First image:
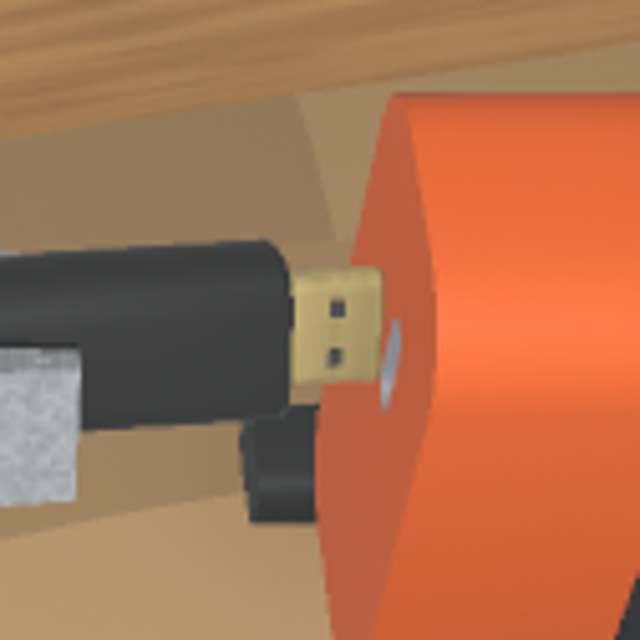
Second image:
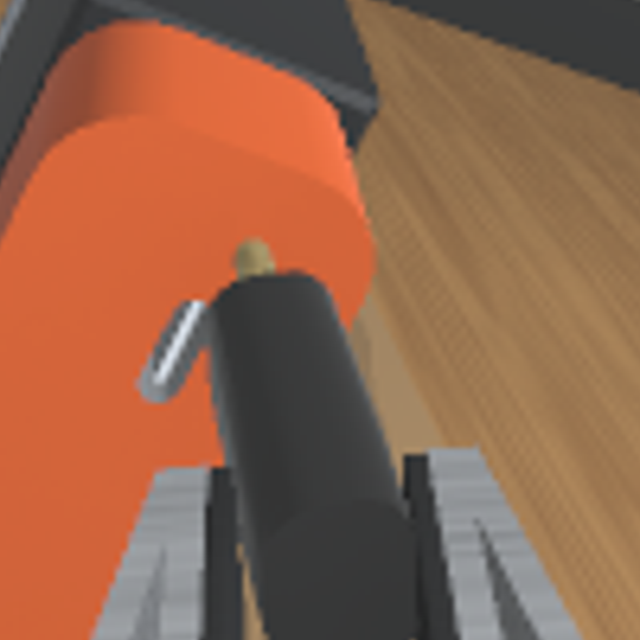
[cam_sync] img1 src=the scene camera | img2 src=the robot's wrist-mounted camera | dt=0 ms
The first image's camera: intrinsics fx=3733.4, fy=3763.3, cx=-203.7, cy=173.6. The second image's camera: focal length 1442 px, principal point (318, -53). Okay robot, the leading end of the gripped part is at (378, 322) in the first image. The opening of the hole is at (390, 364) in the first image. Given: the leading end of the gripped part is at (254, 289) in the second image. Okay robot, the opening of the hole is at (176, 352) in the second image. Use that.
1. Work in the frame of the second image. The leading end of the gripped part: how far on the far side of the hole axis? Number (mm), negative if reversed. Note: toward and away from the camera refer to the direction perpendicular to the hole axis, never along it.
-6.0
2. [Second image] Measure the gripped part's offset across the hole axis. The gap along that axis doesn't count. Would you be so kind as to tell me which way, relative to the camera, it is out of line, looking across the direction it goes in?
Toward the camera
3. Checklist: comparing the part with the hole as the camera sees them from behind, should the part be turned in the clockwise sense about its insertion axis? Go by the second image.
Yes
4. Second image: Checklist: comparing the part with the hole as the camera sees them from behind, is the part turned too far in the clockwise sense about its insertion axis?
No
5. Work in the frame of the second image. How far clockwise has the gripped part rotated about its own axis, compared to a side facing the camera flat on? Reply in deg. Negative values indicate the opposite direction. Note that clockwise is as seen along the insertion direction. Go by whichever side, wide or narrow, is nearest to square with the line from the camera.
10.0
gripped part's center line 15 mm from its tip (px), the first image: (162, 336)
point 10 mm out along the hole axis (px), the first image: (248, 365)
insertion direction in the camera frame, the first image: [1.00, -0.01, 0.03]
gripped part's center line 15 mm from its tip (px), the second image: (293, 424)
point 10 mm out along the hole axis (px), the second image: (178, 440)
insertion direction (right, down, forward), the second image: [-0.10, -0.31, 0.94]
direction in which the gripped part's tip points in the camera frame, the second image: [-0.20, -0.32, 0.93]
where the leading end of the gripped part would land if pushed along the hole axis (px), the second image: (252, 272)
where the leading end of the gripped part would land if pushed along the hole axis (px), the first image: (411, 322)
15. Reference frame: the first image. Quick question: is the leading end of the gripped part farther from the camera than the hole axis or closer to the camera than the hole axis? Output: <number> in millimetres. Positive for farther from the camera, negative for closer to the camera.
-7.8
